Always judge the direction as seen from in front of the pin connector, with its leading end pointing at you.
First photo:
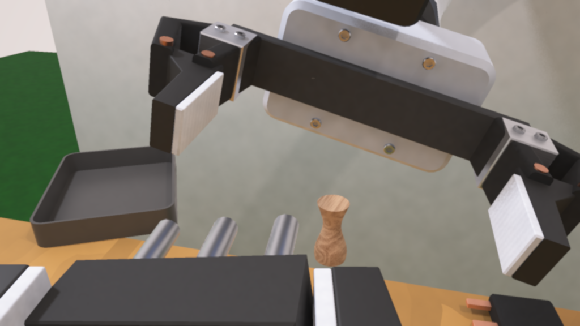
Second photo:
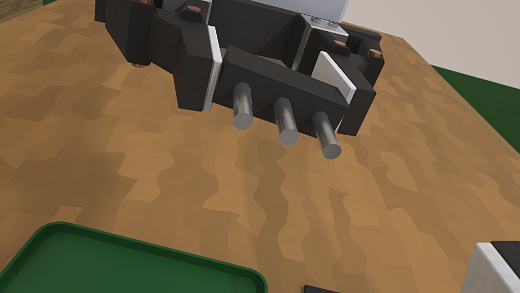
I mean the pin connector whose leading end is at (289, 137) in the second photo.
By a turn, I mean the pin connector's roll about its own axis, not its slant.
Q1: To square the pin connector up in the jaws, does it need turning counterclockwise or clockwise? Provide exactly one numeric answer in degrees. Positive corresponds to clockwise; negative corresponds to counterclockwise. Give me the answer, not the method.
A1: -7.4
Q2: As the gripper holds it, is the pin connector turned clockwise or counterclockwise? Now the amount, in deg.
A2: 7.4° clockwise
